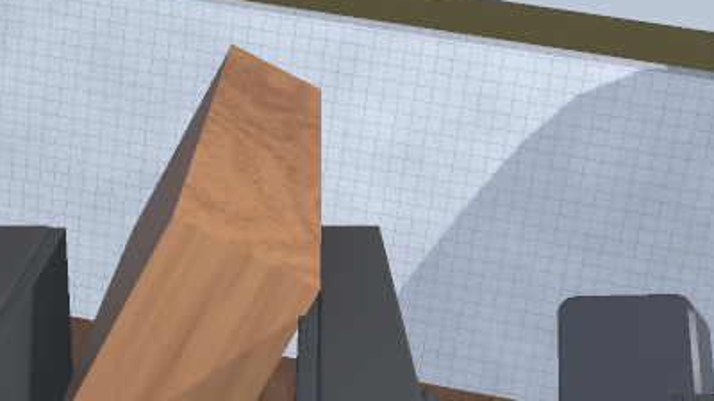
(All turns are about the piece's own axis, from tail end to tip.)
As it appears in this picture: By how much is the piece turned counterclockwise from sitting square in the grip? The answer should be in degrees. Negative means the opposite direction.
-28.1
